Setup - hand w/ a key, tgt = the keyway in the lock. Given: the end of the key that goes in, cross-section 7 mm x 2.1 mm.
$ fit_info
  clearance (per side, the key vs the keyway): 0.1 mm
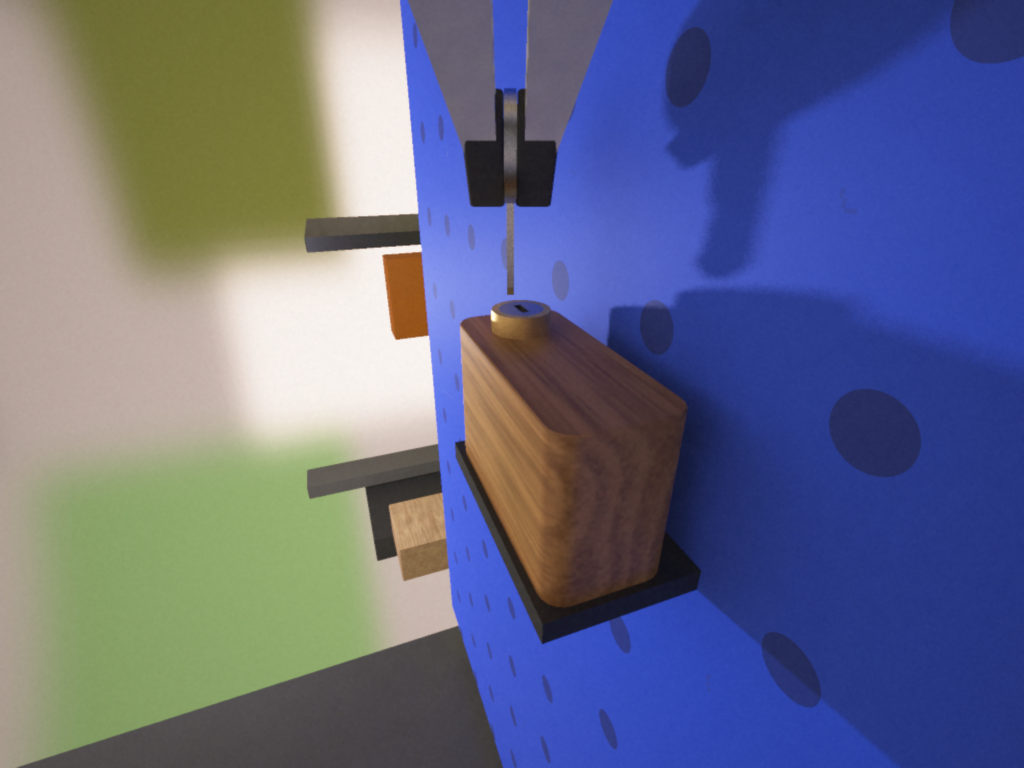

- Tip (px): [510, 294]
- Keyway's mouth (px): [521, 308]
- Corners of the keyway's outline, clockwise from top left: [513, 305], [520, 304], [529, 312], [522, 312]
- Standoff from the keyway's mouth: 1.9 mm
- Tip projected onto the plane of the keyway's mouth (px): [510, 300]
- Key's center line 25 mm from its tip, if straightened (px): [510, 207]

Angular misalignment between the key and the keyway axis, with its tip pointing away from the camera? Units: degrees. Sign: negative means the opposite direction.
0

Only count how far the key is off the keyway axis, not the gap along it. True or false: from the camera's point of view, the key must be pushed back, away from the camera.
False

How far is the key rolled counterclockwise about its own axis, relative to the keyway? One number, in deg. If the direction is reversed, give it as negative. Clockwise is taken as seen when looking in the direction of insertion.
-20

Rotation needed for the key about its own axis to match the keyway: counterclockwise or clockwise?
Counterclockwise
